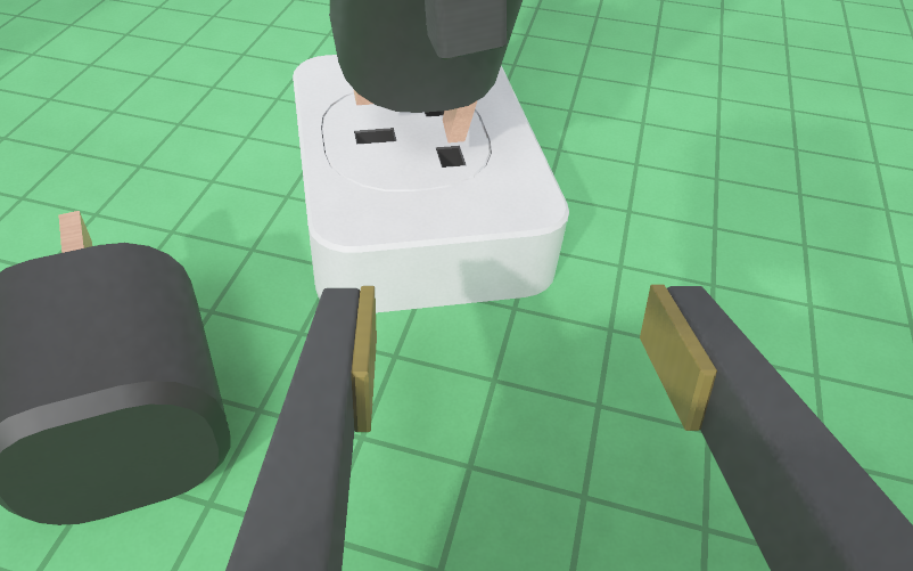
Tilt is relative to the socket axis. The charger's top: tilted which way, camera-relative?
Toward the camera.

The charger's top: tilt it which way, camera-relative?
Away from the camera.

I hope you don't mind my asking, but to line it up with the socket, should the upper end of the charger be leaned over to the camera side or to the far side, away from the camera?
Far side

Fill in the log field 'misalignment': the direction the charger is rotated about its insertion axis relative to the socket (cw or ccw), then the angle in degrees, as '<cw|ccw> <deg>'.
ccw 3

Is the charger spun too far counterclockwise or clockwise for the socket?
Counterclockwise

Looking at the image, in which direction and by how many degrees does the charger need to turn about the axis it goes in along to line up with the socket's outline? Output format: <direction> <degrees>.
clockwise 3

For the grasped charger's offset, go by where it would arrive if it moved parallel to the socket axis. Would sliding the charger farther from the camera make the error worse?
No

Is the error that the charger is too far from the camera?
No

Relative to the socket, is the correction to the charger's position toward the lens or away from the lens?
Away from the lens

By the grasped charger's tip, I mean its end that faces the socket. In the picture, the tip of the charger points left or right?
left

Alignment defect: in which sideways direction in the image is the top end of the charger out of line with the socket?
Right

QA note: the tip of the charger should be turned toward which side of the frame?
Right
